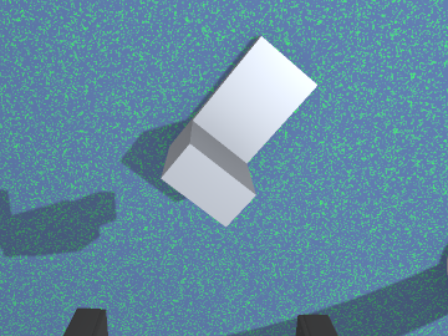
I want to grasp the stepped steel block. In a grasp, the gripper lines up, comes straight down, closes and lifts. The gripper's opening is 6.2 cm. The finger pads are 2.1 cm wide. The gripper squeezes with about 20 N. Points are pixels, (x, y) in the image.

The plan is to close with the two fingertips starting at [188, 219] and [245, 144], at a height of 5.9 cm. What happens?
It's held firmly, and lifts cleanly.
